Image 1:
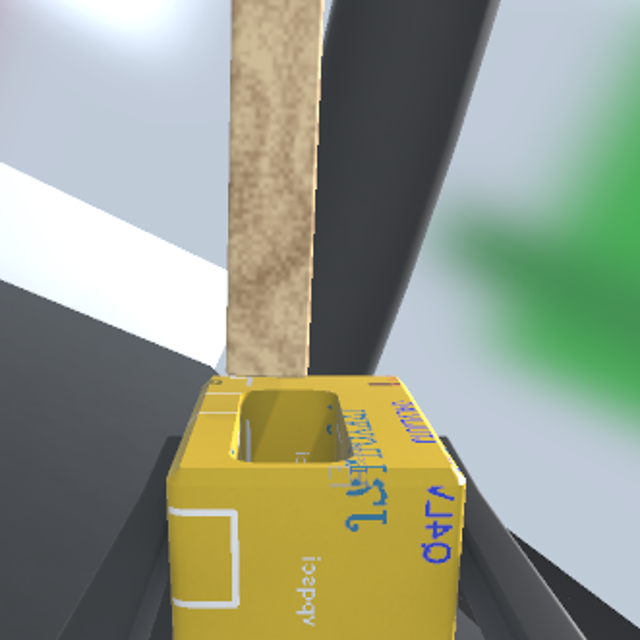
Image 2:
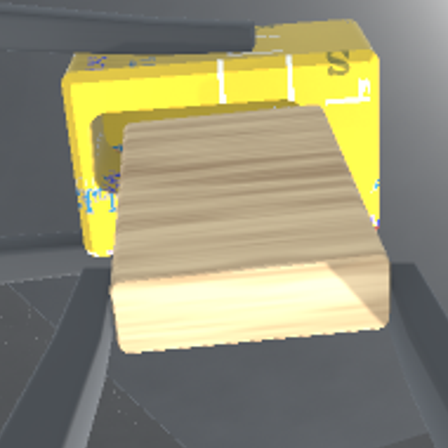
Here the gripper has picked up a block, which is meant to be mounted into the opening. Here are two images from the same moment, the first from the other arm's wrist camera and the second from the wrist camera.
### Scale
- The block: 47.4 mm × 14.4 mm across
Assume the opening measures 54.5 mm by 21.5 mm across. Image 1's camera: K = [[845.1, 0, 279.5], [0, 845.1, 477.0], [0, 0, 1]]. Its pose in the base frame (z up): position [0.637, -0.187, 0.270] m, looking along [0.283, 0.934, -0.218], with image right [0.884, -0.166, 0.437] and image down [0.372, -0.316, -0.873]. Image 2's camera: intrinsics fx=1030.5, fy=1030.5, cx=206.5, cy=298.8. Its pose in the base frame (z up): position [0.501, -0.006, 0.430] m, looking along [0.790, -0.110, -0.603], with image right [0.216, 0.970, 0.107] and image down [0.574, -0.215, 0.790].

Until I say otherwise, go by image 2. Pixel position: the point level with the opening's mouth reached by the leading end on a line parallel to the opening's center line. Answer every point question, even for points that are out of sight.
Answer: (224, 127)
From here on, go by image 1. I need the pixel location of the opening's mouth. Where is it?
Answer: (290, 420)
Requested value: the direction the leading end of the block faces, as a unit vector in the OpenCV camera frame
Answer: [-0.03, 0.96, 0.28]
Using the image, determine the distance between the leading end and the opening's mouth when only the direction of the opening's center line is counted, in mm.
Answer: 11.3 mm
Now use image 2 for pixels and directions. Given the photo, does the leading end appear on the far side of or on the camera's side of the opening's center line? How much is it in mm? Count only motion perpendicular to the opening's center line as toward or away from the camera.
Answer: camera's side, 5.1 mm
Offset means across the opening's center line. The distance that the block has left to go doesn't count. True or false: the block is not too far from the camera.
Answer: True
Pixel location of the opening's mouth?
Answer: (198, 147)
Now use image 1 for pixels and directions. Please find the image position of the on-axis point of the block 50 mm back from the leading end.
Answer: (274, 85)
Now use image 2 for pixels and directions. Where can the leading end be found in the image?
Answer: (225, 142)
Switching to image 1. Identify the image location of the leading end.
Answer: (266, 357)
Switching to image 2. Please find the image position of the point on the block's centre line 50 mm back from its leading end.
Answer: (239, 231)
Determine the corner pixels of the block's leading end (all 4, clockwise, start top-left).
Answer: (122, 123), (323, 103), (325, 160), (130, 180)
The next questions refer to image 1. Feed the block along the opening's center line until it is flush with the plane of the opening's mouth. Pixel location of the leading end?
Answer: (266, 412)
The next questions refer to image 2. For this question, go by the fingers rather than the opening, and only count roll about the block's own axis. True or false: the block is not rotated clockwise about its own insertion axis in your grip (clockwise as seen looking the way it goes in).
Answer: True
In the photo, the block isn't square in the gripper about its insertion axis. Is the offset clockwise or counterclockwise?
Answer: Counterclockwise
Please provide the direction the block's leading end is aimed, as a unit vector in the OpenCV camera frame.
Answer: [-0.04, -0.48, 0.88]
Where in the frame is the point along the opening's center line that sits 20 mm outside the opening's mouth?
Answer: (197, 175)
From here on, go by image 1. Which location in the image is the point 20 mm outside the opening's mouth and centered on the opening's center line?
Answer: (290, 318)
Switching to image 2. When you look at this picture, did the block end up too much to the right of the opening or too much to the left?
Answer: right
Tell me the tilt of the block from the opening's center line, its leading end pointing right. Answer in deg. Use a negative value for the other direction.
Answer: -2.3
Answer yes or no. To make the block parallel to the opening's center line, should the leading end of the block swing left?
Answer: no
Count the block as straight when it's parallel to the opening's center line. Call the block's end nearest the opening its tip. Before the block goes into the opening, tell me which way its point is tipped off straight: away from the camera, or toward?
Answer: Toward
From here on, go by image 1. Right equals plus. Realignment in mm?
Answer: 4.6 mm
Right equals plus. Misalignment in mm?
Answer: -4.6 mm
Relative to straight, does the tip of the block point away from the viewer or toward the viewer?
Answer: toward
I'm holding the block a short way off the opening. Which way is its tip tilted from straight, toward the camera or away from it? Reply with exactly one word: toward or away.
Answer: toward
